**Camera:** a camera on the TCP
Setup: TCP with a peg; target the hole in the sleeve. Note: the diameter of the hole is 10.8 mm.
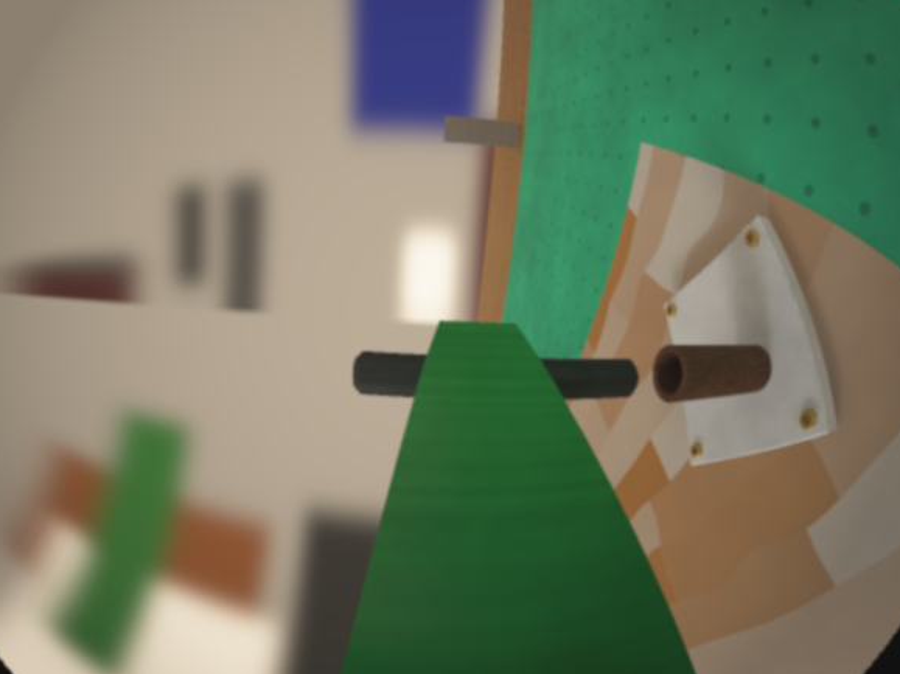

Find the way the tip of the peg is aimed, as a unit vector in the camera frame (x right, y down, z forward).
[1.00, 0.05, 0.03]
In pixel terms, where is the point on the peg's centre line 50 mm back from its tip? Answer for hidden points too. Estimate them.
(404, 375)
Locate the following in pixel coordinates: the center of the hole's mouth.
(669, 373)
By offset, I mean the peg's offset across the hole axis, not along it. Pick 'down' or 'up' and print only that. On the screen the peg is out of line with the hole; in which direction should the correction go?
up
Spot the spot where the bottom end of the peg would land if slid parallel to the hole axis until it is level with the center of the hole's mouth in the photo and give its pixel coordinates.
(678, 376)
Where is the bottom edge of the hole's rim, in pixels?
(668, 394)
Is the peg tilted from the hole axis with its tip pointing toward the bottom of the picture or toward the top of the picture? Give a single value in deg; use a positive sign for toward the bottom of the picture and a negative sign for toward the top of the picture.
0
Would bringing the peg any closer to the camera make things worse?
Yes
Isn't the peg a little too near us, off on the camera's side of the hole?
Yes
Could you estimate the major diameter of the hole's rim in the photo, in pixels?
42 px
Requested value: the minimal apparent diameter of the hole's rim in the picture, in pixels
26 px
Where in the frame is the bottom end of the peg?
(631, 377)
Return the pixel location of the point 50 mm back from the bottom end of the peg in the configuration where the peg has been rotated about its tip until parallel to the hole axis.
(404, 375)
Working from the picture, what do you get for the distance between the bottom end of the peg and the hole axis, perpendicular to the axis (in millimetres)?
3.8 mm
